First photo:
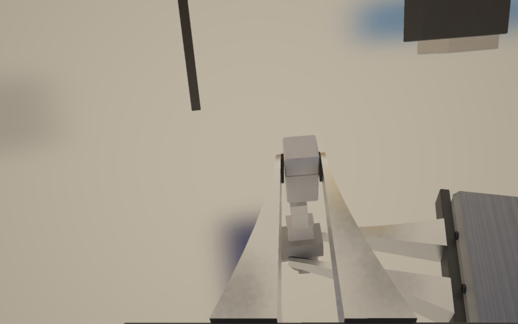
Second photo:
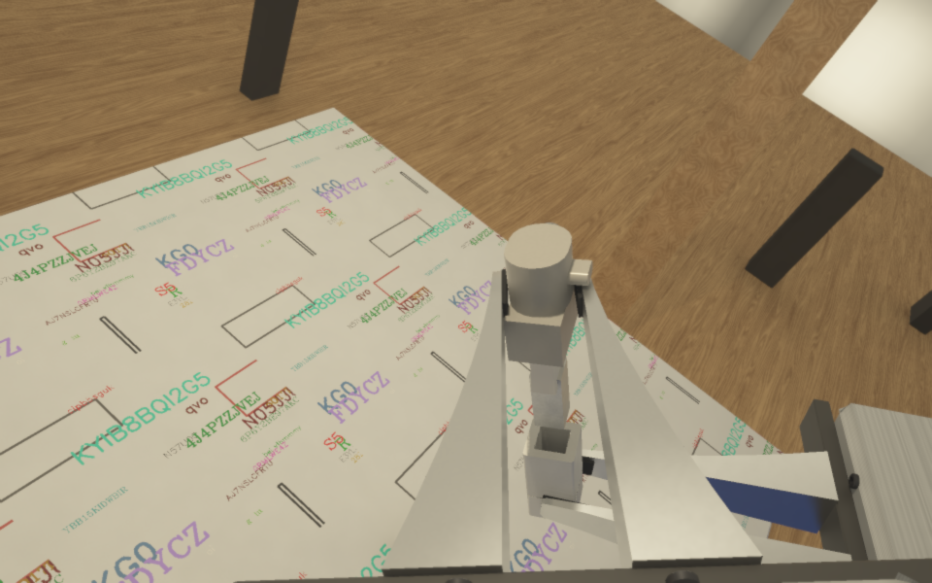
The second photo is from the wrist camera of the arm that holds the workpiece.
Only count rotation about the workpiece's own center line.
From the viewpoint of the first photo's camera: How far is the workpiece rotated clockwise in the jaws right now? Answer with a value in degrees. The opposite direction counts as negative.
-16
